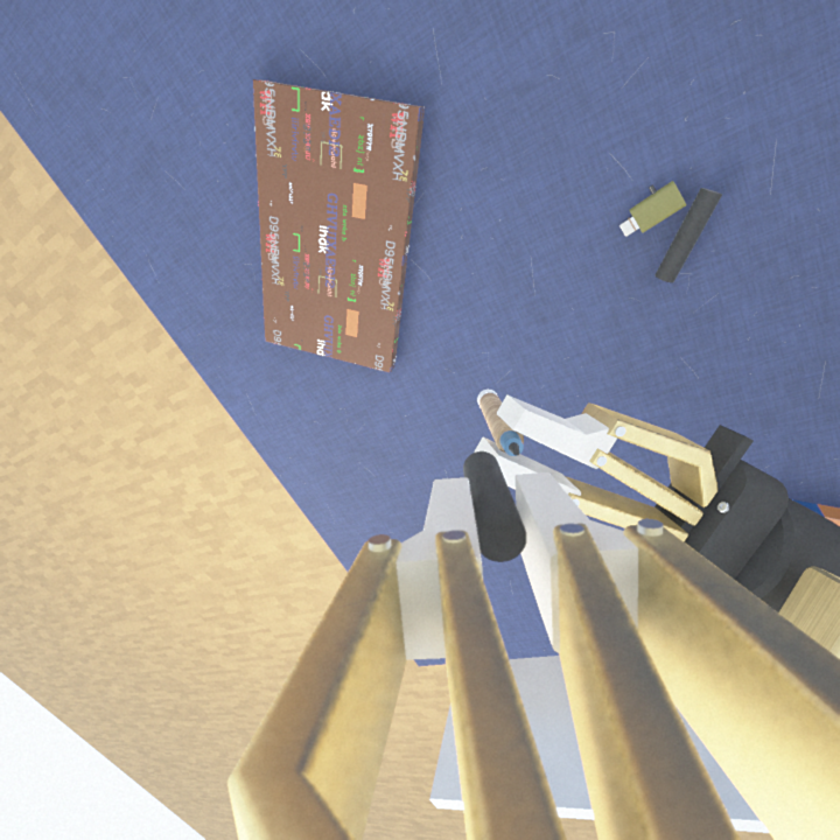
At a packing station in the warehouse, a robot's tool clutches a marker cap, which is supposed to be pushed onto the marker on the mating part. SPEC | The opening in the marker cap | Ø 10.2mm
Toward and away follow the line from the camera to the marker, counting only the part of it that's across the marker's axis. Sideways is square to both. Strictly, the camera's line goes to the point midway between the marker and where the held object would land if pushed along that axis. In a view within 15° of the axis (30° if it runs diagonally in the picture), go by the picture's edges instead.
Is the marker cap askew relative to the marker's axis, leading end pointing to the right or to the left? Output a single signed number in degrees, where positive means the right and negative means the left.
-0.3
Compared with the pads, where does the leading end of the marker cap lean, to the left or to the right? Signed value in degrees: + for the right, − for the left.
-0.5
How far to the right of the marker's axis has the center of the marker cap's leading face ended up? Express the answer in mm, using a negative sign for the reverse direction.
-14.7
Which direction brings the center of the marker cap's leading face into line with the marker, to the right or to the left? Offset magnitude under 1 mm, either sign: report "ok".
Right
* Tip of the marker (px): x=516, y=452
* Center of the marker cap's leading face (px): x=481, y=468
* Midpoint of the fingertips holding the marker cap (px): x=493, y=512
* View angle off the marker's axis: 18.8 degrees
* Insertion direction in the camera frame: [0.04, -0.21, 0.98]
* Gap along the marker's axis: 19.5 mm
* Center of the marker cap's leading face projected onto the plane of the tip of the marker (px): x=477, y=452
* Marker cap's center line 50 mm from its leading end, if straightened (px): x=496, y=527
